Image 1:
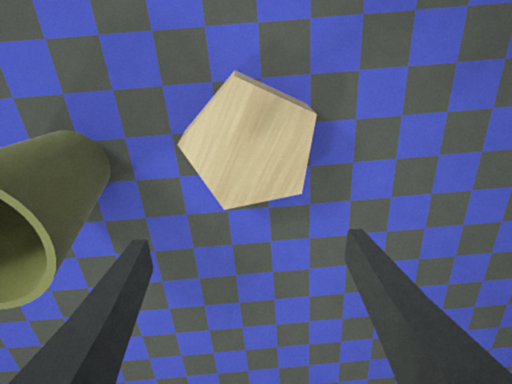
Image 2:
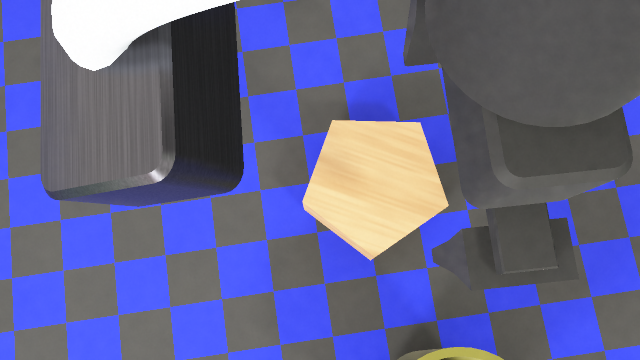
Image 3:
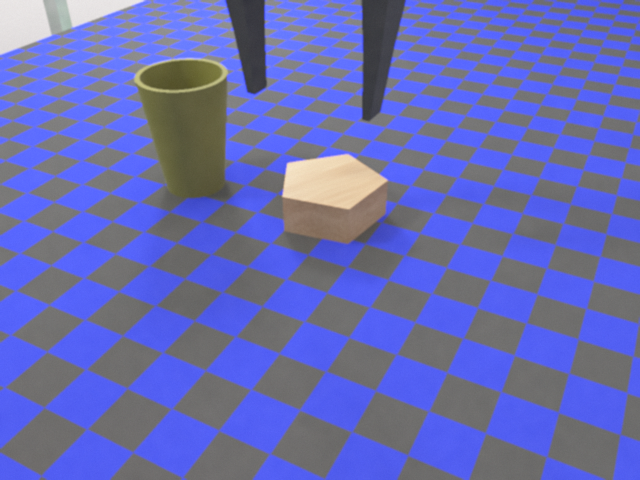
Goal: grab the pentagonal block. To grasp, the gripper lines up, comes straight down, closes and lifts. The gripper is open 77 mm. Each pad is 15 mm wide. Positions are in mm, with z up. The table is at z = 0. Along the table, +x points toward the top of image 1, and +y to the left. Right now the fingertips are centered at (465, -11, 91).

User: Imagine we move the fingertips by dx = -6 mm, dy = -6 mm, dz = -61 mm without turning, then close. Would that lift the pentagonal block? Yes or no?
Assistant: No

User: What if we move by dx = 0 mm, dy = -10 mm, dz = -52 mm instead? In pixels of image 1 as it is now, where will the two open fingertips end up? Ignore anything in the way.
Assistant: (193, 193) and (336, 187)

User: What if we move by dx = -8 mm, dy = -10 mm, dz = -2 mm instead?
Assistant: (180, 265) and (366, 256)

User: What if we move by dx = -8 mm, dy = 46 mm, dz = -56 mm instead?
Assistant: (94, 205) and (233, 199)

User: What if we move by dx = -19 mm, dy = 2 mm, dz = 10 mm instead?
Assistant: (147, 309) and (343, 298)

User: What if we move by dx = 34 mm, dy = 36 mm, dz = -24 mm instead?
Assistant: (64, 152) and (253, 144)

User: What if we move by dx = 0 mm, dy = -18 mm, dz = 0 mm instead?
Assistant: (197, 252) and (391, 242)

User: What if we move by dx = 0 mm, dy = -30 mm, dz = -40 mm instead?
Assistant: (230, 204) and (380, 197)

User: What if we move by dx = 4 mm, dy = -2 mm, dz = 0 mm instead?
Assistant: (153, 244) and (351, 235)
